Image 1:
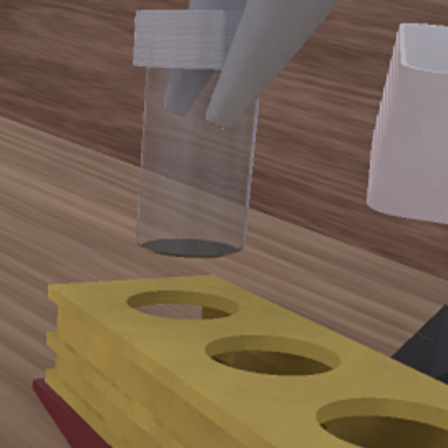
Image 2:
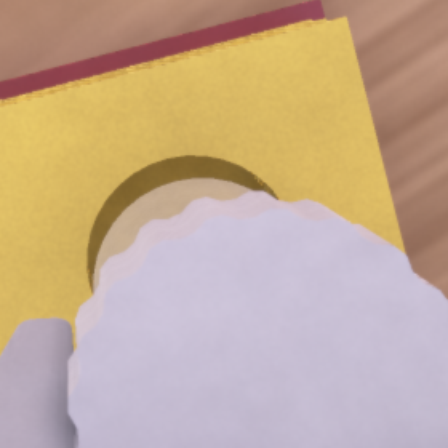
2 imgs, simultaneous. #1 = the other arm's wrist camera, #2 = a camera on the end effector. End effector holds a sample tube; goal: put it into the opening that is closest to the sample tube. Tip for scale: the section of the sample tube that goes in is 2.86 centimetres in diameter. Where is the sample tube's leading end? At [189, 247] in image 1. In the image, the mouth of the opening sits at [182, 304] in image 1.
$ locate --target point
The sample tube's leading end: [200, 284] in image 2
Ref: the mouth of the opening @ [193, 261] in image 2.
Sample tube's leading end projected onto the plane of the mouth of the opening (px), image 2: [189, 264]
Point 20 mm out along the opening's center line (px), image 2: [208, 287]
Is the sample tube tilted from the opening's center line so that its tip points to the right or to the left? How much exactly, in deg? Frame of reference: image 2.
0°
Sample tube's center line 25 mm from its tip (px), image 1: [197, 152]
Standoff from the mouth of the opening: 16 mm
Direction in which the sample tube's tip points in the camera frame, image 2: [0.05, -0.07, 1.00]
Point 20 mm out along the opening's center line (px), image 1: [188, 231]
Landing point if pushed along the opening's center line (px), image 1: [184, 304]
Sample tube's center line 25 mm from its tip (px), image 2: [224, 325]
